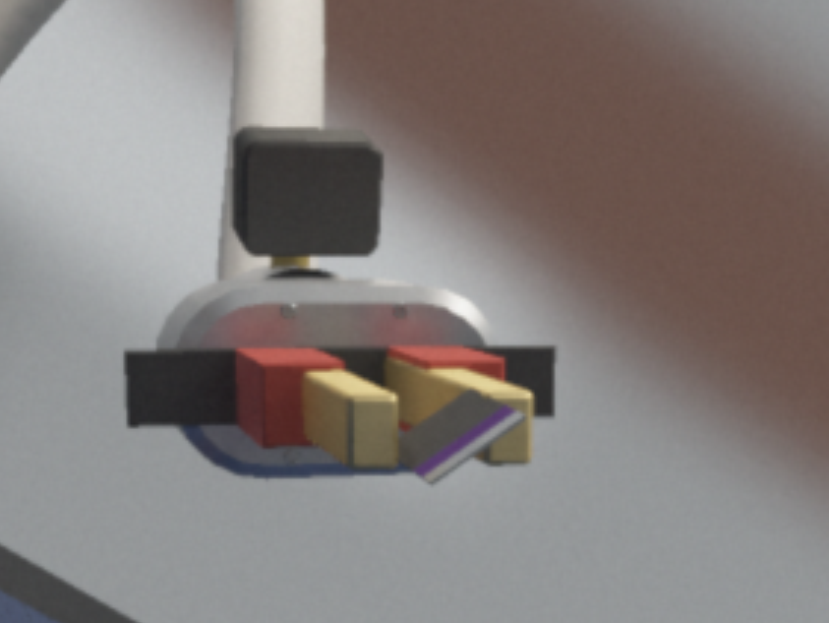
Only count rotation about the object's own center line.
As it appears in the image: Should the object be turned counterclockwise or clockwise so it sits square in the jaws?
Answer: Clockwise
